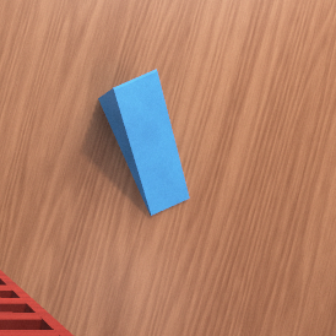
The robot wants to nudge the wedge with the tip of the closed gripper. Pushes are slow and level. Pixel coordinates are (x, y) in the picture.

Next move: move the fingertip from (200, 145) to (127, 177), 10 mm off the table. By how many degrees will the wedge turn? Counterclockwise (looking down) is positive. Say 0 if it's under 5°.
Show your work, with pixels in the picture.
In the picture, it goes mostly left.
The center of mass is at (141, 129).
The push's line passes below the center of mass.
Pushing left, below the center of mass, turns it clockwise.
Answer: -46
